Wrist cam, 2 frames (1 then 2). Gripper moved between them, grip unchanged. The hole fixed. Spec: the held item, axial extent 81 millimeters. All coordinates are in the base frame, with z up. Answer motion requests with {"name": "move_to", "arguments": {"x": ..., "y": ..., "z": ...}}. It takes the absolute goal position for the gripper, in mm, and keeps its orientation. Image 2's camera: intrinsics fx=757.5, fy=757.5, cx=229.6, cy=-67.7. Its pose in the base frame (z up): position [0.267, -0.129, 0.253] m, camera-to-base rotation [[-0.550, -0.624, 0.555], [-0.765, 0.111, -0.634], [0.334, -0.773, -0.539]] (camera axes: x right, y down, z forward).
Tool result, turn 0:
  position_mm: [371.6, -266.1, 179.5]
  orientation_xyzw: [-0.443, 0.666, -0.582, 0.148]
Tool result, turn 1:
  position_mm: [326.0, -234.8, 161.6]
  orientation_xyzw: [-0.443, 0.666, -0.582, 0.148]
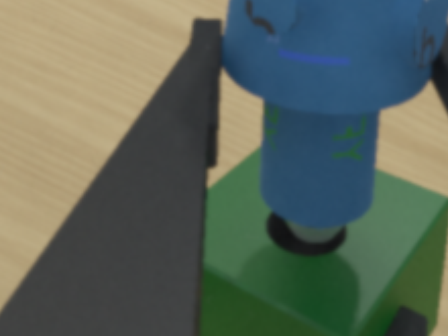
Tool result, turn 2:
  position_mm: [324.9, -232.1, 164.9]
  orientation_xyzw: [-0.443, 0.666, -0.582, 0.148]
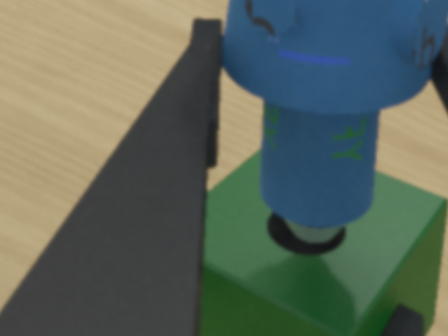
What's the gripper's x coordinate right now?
324.9 mm
